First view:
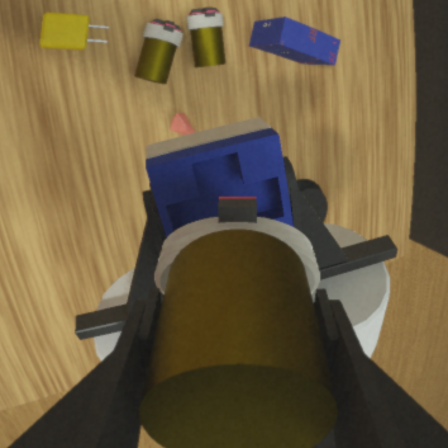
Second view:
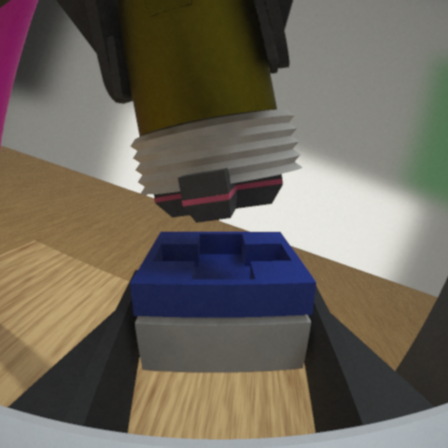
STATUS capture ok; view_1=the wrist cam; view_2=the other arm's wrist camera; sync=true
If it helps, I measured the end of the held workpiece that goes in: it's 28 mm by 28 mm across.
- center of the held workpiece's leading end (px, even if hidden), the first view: [237, 240]
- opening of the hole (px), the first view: [226, 211]
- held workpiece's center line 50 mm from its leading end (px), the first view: [238, 394]
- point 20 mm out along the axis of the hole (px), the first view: [240, 245]
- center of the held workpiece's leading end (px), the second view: [223, 207]
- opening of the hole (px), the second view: [222, 252]
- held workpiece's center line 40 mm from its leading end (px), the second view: [191, 34]
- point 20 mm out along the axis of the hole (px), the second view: [222, 169]
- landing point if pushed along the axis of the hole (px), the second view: [222, 256]
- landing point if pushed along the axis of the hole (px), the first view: [229, 220]

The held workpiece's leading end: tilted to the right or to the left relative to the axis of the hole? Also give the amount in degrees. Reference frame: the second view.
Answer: right, 10 degrees

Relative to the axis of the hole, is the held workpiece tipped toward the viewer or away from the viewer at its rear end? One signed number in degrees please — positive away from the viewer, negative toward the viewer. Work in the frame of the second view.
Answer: 0

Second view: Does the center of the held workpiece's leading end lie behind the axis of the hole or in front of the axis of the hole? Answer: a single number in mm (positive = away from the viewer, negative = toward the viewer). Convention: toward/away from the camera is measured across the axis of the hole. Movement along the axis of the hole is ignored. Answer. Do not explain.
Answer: -3.1

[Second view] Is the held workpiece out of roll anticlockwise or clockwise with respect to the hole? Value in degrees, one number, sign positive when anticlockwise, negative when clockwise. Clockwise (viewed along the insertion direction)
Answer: -11
